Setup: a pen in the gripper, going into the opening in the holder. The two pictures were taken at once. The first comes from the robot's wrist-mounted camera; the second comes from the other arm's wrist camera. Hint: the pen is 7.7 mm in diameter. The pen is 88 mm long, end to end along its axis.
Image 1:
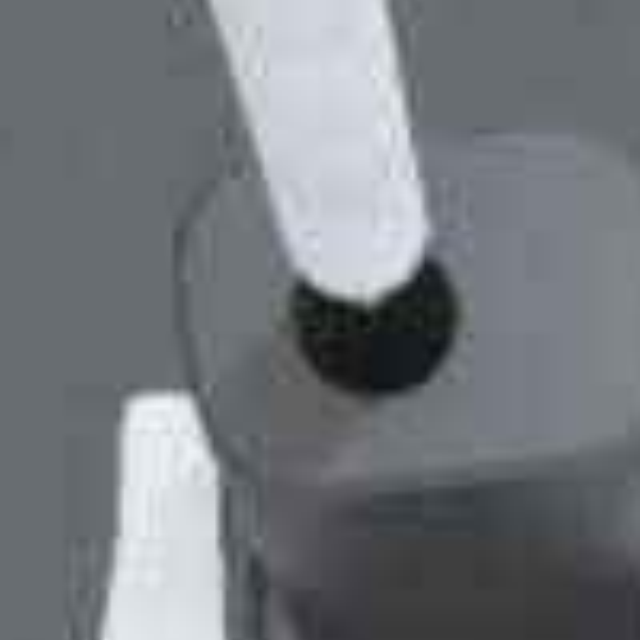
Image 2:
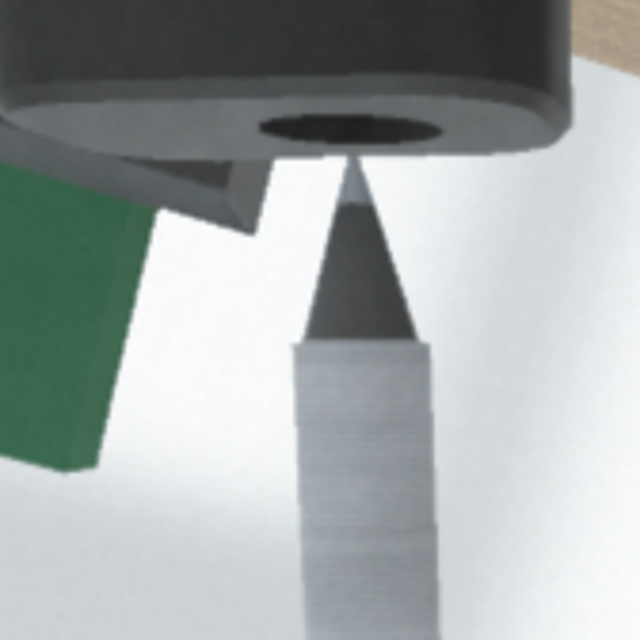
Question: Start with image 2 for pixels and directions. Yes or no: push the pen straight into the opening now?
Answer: Yes. It's lined up and straight, so push it straight in.
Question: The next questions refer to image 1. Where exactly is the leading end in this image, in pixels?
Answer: [372, 297]
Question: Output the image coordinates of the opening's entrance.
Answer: [374, 314]
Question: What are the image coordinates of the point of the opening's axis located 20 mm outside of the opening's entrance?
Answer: [337, 168]
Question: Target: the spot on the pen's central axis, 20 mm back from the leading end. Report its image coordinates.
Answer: [334, 144]
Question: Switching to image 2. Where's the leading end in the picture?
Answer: [353, 158]
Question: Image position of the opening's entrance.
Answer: [351, 130]
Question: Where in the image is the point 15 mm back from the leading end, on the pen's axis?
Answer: [365, 437]
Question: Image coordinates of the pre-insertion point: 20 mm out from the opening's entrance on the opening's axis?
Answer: [366, 502]
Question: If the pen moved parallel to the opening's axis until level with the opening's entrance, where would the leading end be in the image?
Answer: [352, 131]
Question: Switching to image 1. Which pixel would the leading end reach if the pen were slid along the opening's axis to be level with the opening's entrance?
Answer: [374, 307]
